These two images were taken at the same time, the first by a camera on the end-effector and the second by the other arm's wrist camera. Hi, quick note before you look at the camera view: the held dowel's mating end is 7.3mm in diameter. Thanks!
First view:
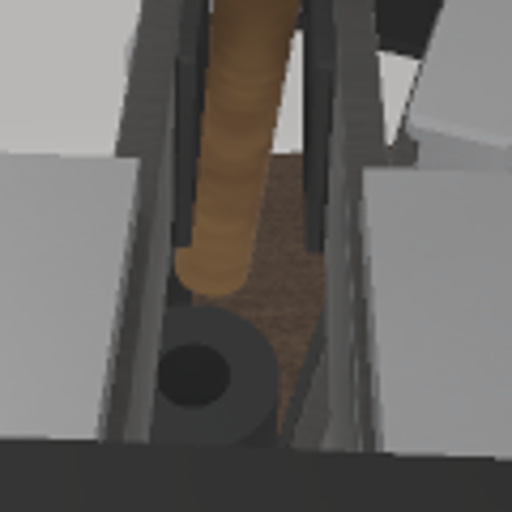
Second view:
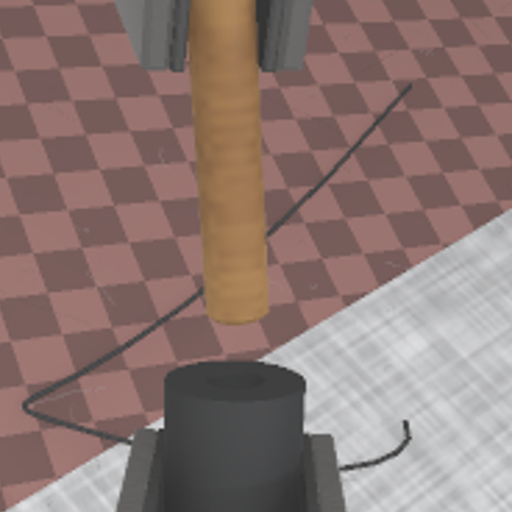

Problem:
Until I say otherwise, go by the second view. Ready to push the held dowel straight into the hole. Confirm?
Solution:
No. Swing the held dowel's tail end 4.5 degrees right and 4.5 degrees away from the camera, pivoting on its tip. Shift the held dowel 5.9 mm away from the camera. Then guide it straight in.
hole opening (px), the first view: (192,375)
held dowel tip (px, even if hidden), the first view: (210,271)
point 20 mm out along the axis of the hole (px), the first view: (194,249)
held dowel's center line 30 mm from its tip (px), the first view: (249,48)
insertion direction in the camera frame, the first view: [-0.03, 0.71, 0.70]
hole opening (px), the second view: (235,379)
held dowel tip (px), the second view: (238,316)
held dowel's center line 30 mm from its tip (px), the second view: (222,41)
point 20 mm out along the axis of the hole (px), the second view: (239,214)
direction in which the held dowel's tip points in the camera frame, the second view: [0.06, 0.89, 0.45]
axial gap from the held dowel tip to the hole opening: 9.4 mm
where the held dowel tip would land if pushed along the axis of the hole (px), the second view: (236,394)
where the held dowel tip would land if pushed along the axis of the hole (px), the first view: (209,328)
